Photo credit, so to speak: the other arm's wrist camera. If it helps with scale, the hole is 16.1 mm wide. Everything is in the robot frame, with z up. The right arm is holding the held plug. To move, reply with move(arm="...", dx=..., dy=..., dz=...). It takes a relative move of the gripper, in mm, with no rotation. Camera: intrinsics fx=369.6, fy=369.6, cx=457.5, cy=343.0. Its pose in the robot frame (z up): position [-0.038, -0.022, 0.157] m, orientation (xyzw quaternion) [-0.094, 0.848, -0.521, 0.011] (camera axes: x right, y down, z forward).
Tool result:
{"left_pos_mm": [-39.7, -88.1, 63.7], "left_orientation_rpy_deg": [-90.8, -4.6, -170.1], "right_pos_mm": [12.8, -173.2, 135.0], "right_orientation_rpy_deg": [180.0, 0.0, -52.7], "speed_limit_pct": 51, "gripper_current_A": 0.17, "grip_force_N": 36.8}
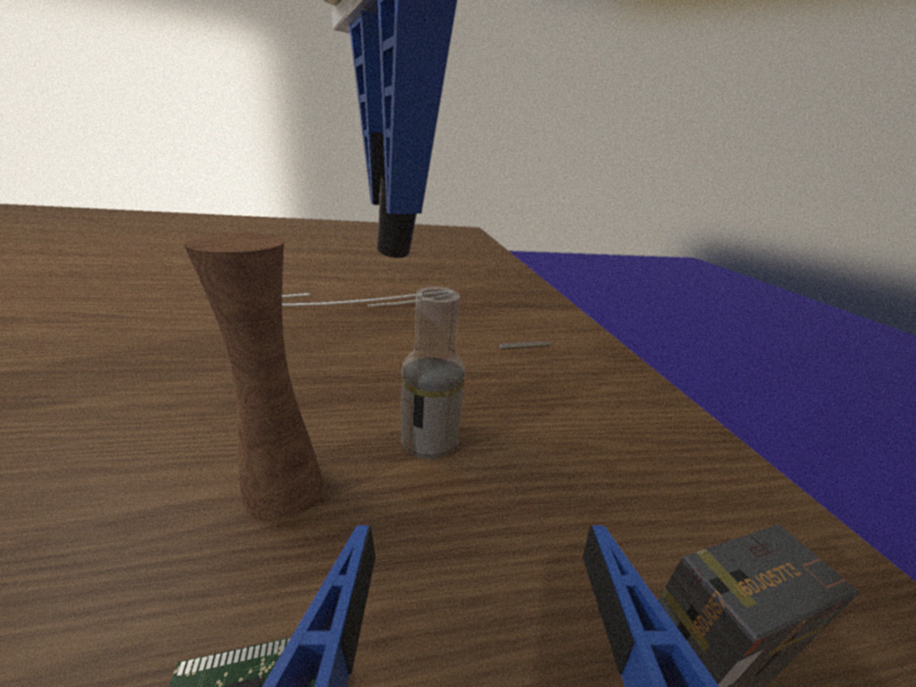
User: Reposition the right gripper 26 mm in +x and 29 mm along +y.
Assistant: move(arm="right", dx=26.0, dy=29.0, dz=0.0)
